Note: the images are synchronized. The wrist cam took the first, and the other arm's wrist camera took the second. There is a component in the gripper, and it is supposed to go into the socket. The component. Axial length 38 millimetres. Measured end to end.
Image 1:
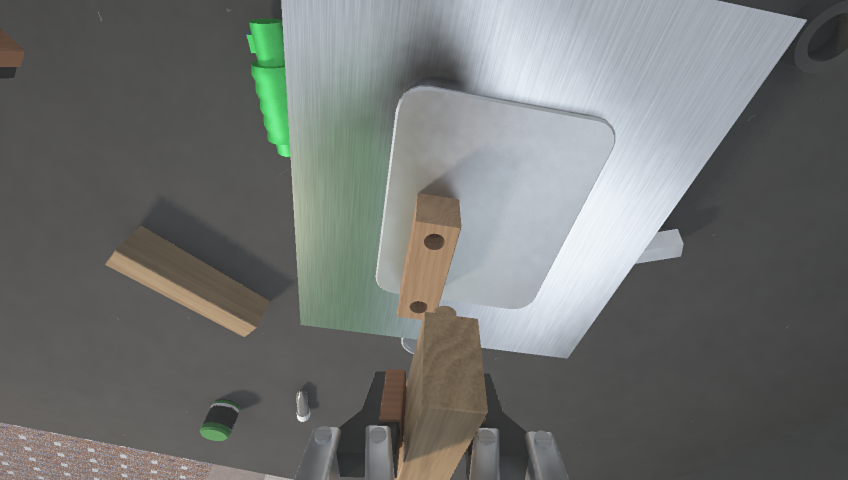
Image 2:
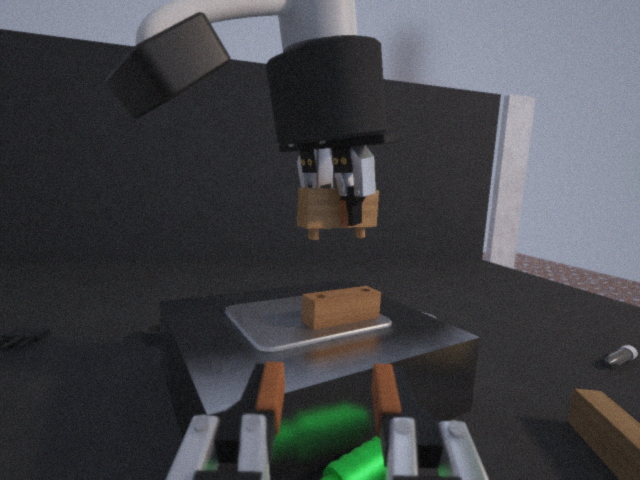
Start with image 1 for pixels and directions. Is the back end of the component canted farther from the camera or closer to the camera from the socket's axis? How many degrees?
0 degrees
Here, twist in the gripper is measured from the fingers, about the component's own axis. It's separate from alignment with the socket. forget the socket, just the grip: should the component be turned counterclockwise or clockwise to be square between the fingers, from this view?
counterclockwise
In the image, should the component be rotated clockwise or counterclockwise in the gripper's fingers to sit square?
counterclockwise
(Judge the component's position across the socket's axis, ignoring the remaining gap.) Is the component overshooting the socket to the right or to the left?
right
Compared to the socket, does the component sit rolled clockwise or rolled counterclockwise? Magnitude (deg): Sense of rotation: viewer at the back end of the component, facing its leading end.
0 degrees
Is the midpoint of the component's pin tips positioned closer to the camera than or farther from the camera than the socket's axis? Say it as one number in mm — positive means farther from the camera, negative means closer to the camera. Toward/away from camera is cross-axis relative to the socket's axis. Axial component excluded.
-5.8
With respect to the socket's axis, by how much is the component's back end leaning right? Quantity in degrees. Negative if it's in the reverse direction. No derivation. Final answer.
0
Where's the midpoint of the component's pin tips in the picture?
(432, 350)
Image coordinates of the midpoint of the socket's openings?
(425, 277)
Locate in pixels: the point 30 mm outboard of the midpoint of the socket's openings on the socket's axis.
(424, 329)
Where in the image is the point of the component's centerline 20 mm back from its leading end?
(431, 403)
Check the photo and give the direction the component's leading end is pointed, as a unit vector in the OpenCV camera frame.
[0.03, -0.63, 0.78]
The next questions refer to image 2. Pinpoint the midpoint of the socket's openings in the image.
(342, 292)
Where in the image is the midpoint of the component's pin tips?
(337, 238)
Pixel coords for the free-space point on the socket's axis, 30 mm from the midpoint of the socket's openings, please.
(344, 256)
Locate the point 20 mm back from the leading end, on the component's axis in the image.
(338, 212)
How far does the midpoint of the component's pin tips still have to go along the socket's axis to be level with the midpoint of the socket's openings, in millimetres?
44.0 mm
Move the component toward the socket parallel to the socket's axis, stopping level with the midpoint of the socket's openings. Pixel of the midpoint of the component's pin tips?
(334, 293)
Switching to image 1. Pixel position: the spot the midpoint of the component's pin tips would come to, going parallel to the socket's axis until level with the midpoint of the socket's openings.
(433, 268)
